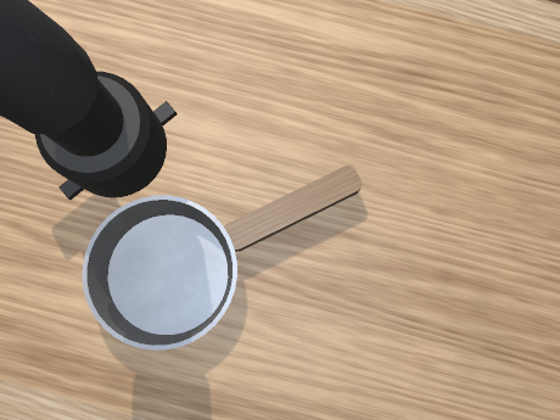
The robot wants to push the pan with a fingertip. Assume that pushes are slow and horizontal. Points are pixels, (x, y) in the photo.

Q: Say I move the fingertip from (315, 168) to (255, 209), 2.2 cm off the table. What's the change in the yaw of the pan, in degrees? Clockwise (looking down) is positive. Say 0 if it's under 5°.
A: 0

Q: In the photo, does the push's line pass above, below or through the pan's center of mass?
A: Through it

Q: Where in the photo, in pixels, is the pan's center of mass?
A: (178, 267)

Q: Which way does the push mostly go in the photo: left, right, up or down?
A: left
